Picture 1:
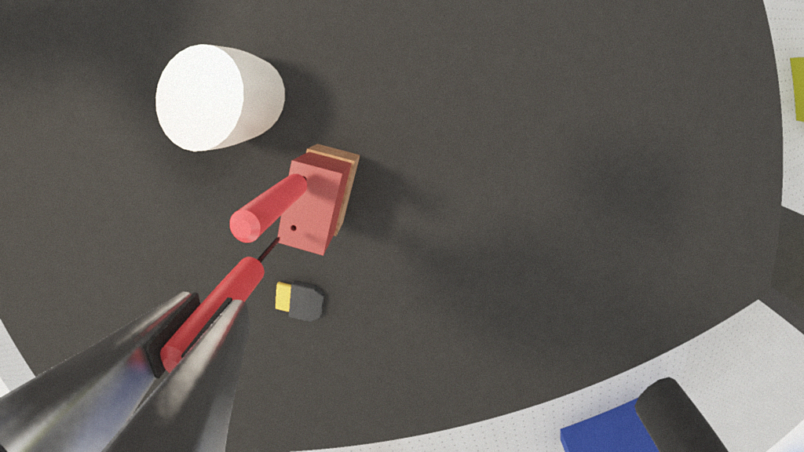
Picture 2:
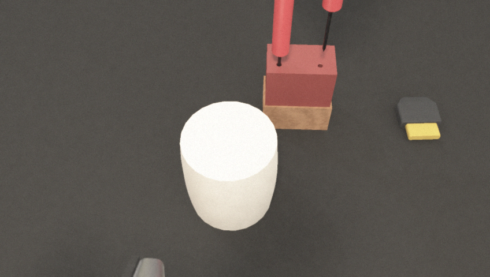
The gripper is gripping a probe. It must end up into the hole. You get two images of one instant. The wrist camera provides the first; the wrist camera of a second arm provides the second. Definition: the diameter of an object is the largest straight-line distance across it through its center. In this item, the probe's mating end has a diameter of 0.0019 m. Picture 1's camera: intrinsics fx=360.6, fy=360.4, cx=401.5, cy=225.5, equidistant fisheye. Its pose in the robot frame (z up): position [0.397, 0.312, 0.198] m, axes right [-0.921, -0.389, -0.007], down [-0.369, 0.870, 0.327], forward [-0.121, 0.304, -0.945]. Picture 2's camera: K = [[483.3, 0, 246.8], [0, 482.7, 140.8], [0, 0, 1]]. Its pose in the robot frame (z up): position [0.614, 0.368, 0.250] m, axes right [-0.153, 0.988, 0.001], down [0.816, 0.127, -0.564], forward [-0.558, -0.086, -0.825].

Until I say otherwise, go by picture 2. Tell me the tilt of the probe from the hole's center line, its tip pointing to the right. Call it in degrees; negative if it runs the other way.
0
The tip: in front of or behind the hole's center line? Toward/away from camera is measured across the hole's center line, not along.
in front
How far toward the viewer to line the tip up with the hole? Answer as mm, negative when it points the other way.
-2.2
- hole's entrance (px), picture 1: (293,228)
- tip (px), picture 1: (279,237)
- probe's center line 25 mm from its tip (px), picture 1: (258,262)
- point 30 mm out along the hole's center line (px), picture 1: (271,255)
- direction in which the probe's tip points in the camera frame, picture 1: [0.01, -0.33, 0.94]
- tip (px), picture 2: (323,51)
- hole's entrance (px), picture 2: (320,65)
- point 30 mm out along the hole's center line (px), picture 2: (327,24)
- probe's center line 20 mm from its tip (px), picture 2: (328,23)
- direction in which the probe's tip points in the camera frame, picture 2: [0.00, 0.56, 0.83]
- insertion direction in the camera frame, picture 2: [0.00, 0.56, 0.83]
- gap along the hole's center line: 13.0 mm
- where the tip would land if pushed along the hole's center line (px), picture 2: (320,68)
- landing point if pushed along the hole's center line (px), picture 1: (288,226)
